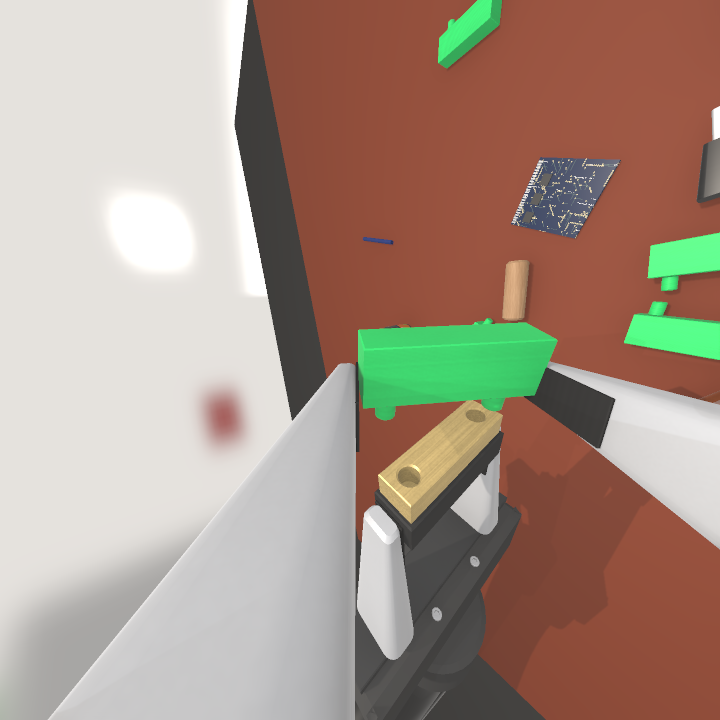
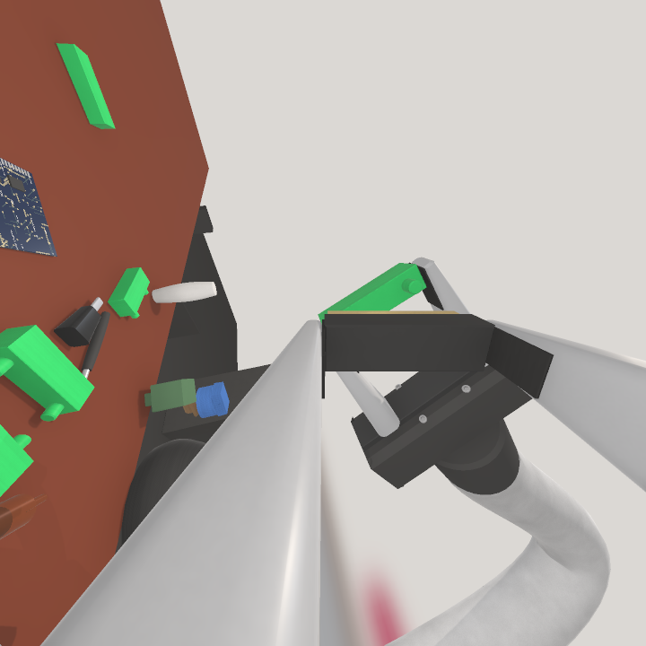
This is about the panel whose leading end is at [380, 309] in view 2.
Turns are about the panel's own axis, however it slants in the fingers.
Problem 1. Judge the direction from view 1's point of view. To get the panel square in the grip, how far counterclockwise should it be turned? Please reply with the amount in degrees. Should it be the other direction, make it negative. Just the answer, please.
-6
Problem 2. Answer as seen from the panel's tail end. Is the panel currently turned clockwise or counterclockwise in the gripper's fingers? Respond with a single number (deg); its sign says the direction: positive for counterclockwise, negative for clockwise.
6
